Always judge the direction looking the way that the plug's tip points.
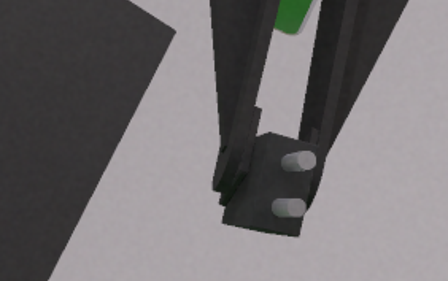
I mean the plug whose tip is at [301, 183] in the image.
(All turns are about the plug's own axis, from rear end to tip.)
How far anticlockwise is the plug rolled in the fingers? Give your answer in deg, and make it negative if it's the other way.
-4
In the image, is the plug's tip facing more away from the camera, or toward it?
Toward
